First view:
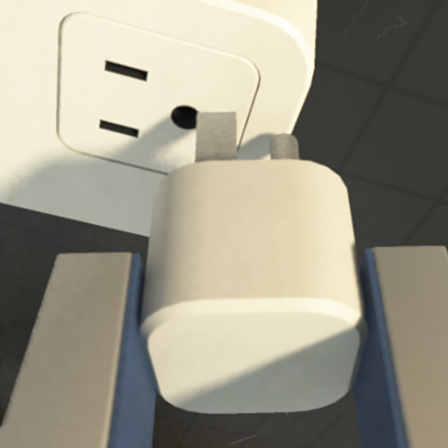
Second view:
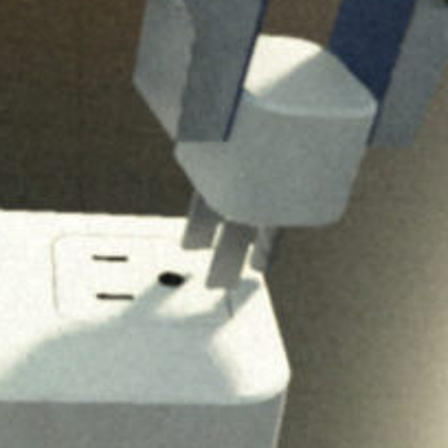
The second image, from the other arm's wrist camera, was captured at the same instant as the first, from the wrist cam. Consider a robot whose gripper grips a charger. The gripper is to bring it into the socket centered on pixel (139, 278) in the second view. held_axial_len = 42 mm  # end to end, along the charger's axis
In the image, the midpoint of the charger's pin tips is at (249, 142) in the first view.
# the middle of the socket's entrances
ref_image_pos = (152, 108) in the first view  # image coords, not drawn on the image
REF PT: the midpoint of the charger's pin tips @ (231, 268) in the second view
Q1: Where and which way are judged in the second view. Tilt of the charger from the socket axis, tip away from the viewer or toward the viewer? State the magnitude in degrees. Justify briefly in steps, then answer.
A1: If it were straight, the charger would be seen about 58° from end-on
It's seen about 59° from end-on
Its rear end leans 59 - 58 = 1° away from the viewer, so its tip points toward the viewer
Answer: Toward, 1°
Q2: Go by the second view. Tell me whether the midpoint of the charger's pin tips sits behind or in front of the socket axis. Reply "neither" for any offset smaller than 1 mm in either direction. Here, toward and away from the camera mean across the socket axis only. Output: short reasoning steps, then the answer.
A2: The second view: tip at (231, 268), socket at (139, 278)
The first view: tip at (249, 142), socket at (152, 108)
Let g be the gap along the axis, d the offset away from the second view's camera, and s the offset to the right in the second view
s ≈ 16.7 mm
In the second view it looks 3.9 mm out along the axis: 0.84 g + 0.54 d - 0.02 s = 3.9
In the first view it looks 0.1 mm out along the axis: 0.65 g - 0.75 d + 0.08 s = 0.1
Solving: g = 2.6 mm, d = 3.9 mm
Answer: Behind
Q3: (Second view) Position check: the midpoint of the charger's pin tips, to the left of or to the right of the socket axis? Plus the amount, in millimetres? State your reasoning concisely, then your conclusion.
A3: Tip at (231, 268), socket at (139, 278)
Gap along the axis ≈ 2.6 mm
Pushed straight in, it lands at (229, 279)
Its miss has a component of 89.2 px to the right
Scale that way ≈ 5.33 px/mm
Offset = 89.2 / 5.33 = 16.7 mm
Answer: Right, 16.7 mm
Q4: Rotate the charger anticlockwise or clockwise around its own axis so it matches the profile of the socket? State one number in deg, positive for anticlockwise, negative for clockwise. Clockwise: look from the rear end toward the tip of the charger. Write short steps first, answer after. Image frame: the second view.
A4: Across its tip, its midline runs from (192, 269) to (269, 267)
Matched to the socket, that would run from (189, 262) to (272, 273)
So it's rolled about 15° anticlockwise
Answer: -15
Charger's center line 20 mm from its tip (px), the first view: (251, 233)
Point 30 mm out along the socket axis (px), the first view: (110, 244)
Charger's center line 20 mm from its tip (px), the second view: (259, 177)
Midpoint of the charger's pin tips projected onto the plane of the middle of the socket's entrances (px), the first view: (250, 132)
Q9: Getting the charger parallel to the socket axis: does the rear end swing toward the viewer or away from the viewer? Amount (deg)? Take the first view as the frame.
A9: 0°
